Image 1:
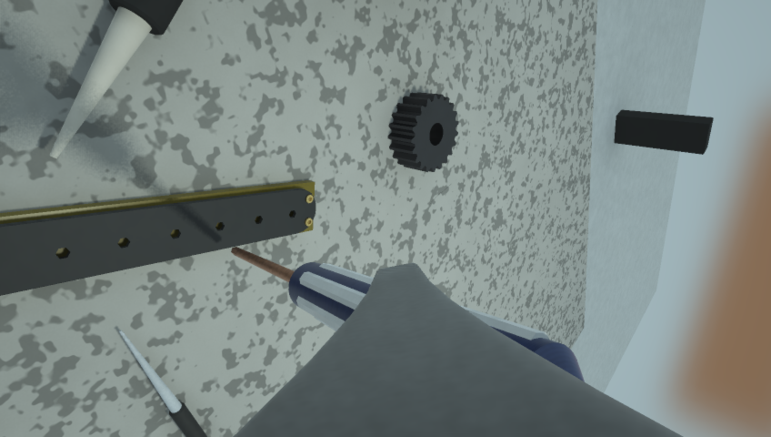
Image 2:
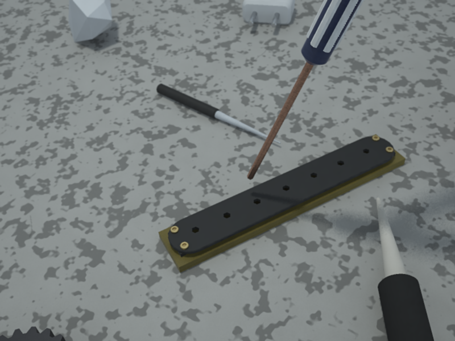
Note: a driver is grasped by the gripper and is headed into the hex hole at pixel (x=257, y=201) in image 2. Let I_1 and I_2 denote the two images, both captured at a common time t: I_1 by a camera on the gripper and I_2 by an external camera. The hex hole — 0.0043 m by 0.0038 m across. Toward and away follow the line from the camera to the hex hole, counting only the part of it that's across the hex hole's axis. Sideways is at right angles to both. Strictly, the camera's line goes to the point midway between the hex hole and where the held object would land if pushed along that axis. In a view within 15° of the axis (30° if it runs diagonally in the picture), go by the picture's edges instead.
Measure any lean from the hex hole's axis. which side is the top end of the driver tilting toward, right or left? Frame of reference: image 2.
right
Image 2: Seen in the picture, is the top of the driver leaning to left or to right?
right
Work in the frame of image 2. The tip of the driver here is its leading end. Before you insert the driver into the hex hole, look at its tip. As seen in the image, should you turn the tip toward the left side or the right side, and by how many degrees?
The right side, 20 degrees
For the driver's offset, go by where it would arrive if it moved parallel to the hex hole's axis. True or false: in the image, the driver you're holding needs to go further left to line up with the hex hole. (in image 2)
False
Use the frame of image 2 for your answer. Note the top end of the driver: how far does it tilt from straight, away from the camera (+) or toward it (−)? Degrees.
-5°
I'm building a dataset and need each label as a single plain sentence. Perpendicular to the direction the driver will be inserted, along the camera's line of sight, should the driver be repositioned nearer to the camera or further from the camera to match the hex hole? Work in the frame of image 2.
It should be repositioned nearer to the camera.
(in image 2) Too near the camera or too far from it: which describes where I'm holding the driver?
Too far from it.
